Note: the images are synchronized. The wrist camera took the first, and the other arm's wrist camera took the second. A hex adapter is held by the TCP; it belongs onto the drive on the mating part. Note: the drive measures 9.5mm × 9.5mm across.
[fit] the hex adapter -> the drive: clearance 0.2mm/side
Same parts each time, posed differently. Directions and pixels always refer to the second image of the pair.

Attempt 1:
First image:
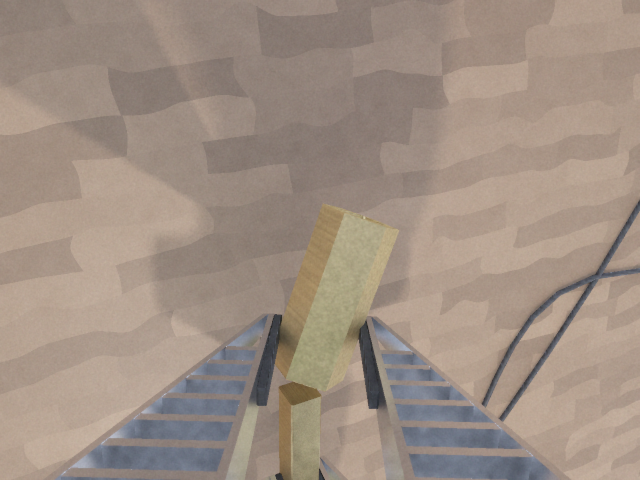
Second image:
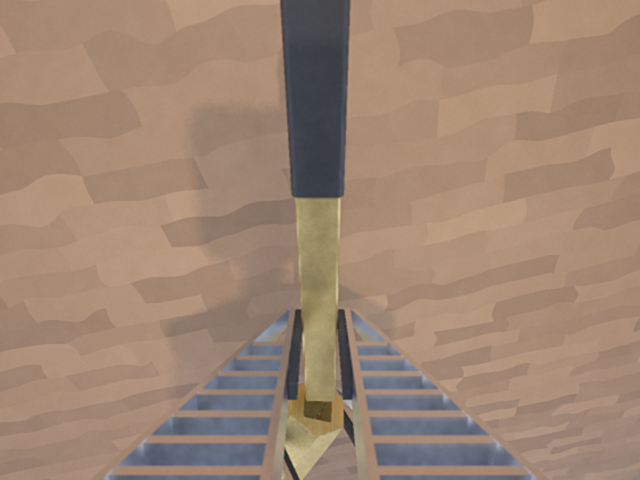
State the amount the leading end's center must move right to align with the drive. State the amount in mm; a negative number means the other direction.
+1.0
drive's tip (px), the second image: (320, 387)
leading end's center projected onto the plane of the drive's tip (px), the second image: (317, 393)
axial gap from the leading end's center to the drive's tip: 8.0 mm

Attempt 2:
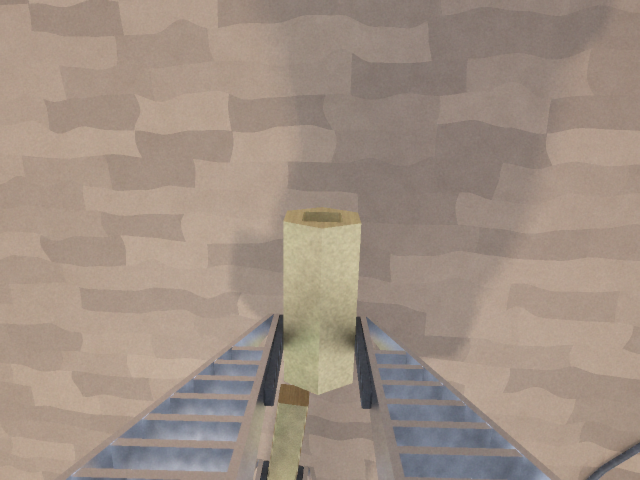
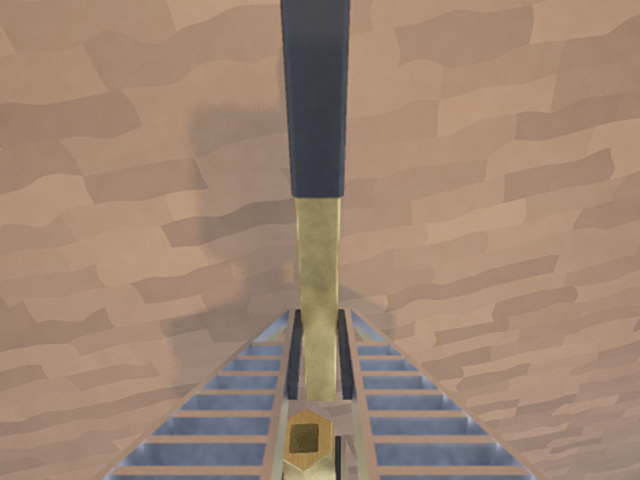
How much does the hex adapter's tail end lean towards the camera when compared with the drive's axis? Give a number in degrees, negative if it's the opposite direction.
+1.0
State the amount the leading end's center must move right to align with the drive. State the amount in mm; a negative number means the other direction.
+6.2
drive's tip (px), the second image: (320, 387)
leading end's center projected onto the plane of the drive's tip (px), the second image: (302, 413)
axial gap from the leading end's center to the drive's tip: 15.9 mm
